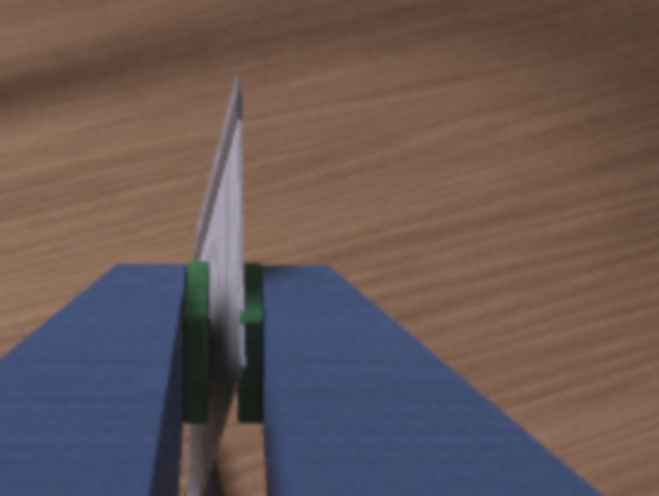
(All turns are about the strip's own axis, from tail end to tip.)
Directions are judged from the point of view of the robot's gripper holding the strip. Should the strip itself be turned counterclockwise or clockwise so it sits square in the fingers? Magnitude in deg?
counterclockwise, 13°

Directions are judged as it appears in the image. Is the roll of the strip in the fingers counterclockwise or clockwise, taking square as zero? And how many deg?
clockwise, 13°

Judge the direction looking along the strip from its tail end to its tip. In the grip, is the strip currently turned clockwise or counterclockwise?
clockwise

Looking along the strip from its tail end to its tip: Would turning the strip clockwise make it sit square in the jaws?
no
